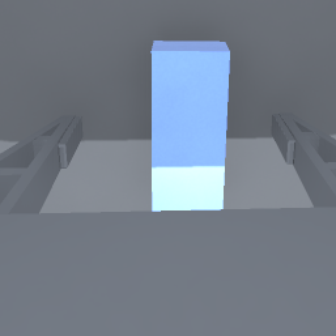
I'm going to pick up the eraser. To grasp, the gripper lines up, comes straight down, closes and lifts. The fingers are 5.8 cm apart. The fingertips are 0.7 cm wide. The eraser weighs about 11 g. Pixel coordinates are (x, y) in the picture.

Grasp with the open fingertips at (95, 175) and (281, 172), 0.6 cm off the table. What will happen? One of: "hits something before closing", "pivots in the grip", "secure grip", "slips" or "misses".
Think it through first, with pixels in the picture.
Way in: clear.
The fingers overlap it by 0.5 cm from their tips.
Width at the pads: 2.0 cm
Once gripped, the pads press on it head-on.
Weight: about 11 g
Center of mass: (188, 131), 1.4 cm horizontally from the middle of where it's gripped
The pads can hold that.
Answer: secure grip
